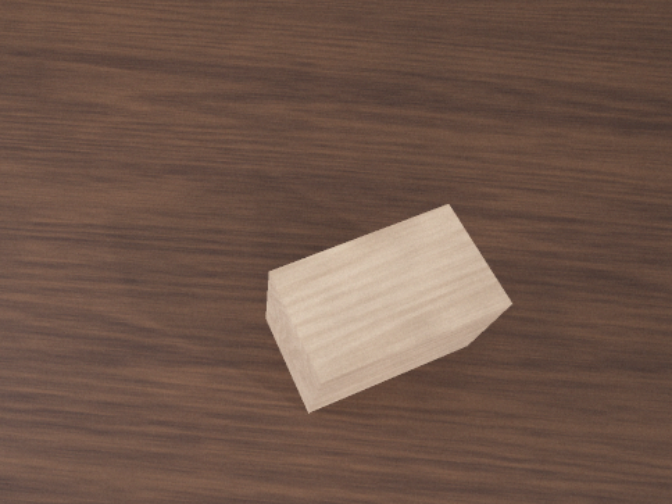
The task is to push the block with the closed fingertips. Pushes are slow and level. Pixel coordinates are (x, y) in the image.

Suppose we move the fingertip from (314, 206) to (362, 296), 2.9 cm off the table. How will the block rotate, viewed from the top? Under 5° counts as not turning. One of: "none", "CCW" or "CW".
none
